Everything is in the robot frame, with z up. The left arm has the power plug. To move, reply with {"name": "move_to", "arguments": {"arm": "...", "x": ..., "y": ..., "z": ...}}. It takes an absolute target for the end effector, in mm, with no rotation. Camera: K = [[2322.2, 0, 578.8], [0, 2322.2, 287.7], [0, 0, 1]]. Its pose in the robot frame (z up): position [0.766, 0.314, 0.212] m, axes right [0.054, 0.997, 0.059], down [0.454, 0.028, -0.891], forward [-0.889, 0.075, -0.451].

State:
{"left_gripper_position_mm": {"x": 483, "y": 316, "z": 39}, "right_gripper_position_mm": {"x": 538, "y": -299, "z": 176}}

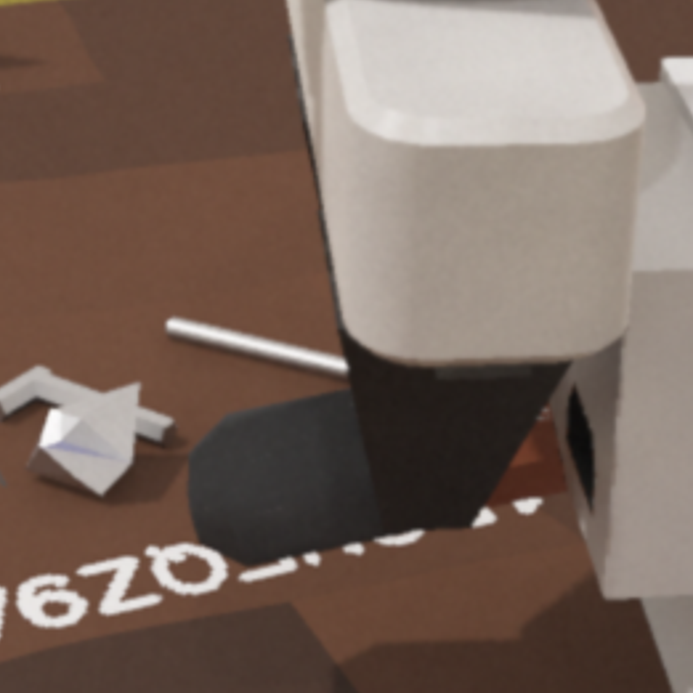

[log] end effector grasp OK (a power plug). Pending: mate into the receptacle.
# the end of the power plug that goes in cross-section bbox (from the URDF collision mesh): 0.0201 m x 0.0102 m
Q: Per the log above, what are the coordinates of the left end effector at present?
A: {"x": 483, "y": 316, "z": 39}
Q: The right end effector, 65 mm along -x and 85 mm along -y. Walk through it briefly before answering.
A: Now at {"x": 538, "y": -299, "z": 176}
Move by {"x": -65, "y": -85, "z": 0}
x: 538 - 65 = 473
y: -299 - 85 = -384
z: 176 + 0 = 176
=> {"name": "move_to", "arguments": {"arm": "right", "x": 473, "y": -384, "z": 176}}
